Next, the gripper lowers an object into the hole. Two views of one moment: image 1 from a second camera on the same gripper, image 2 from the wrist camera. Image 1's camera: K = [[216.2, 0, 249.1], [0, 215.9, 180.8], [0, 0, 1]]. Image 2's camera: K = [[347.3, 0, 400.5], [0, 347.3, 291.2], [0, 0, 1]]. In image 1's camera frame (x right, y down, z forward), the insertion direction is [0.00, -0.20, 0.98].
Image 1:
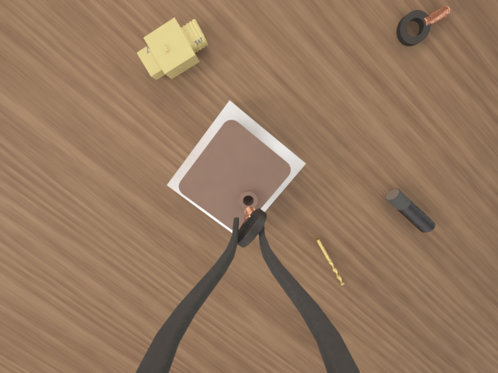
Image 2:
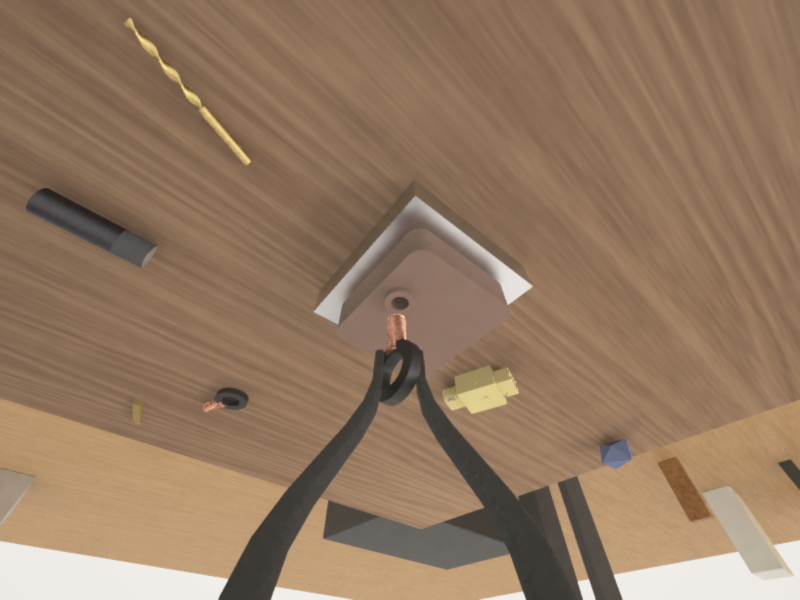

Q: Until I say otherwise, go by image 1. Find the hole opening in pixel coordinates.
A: x=248, y=200
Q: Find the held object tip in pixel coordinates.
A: x=250, y=211
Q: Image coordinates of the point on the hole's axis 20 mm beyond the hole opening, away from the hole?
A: x=248, y=209
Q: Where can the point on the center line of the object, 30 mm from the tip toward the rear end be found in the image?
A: x=250, y=229
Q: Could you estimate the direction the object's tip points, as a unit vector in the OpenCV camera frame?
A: [0.00, -0.20, 0.98]
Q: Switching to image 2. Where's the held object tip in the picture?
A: x=396, y=319
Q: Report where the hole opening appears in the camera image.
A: x=399, y=303
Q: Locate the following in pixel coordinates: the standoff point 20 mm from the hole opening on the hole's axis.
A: x=399, y=334
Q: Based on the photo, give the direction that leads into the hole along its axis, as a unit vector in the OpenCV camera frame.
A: [0.00, -0.64, 0.77]
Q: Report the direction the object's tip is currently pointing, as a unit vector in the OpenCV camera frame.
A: [0.00, -0.64, 0.77]
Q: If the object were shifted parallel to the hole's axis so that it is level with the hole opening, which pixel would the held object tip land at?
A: x=396, y=297
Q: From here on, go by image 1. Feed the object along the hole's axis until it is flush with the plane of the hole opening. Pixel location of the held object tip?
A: x=250, y=205
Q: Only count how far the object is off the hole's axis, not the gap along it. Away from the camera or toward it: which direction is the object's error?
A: Away from the camera.
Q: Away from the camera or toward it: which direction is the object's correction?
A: Toward the camera.
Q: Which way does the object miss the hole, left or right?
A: right
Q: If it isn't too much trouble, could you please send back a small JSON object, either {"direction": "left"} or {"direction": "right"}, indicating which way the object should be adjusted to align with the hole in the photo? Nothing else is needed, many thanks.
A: {"direction": "left"}
